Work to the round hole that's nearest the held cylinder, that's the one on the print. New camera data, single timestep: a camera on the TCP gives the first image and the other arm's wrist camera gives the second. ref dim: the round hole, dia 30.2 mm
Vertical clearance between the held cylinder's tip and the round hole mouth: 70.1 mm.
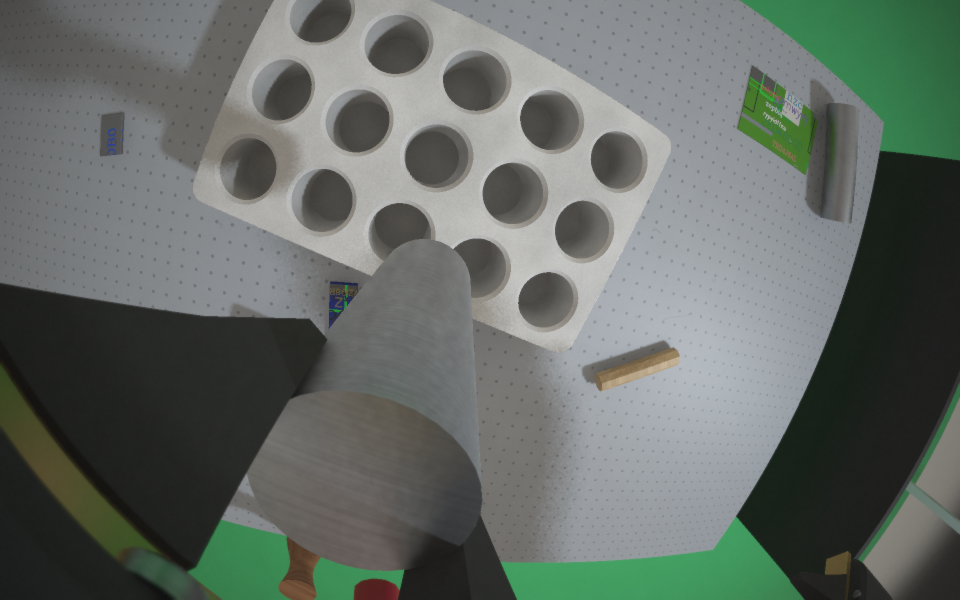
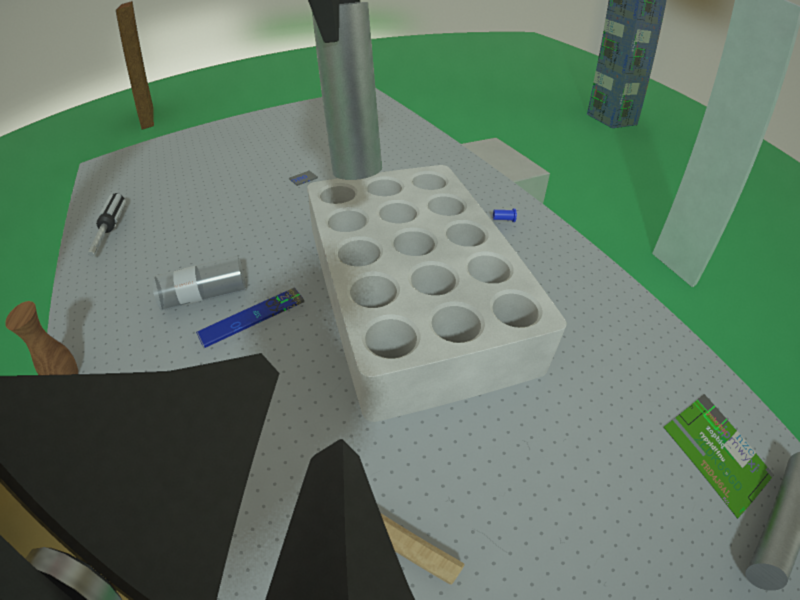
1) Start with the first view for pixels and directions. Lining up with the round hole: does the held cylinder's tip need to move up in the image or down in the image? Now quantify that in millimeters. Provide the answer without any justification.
Up, 5 mm
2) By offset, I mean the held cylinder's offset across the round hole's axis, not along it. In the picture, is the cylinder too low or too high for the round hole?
It's too low in the picture.
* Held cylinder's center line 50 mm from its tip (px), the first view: (404, 345)
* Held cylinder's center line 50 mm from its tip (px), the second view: (348, 88)
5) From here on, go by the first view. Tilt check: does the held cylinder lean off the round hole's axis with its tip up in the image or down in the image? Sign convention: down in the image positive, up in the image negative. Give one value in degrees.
0
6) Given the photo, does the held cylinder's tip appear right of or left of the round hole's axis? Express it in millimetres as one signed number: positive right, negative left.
9
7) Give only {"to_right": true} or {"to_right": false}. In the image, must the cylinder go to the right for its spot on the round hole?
{"to_right": false}
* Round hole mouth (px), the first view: (399, 235)
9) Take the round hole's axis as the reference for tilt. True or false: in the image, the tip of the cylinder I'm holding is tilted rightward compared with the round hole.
True
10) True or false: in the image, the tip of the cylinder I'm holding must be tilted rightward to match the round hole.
False
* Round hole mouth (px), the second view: (358, 250)
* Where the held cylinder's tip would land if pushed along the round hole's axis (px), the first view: (419, 245)
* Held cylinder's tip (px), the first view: (424, 284)
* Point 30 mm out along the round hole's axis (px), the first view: (397, 246)
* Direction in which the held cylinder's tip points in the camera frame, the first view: [-0.03, -0.29, 0.96]
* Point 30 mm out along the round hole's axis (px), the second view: (357, 215)
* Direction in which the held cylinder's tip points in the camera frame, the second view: [0.06, 0.78, 0.62]
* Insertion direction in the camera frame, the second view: [-0.02, 0.72, 0.69]
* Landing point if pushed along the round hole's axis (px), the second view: (361, 260)
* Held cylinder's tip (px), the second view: (357, 169)
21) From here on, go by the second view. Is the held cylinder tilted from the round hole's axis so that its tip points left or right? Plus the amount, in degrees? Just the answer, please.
Right, 4 deg
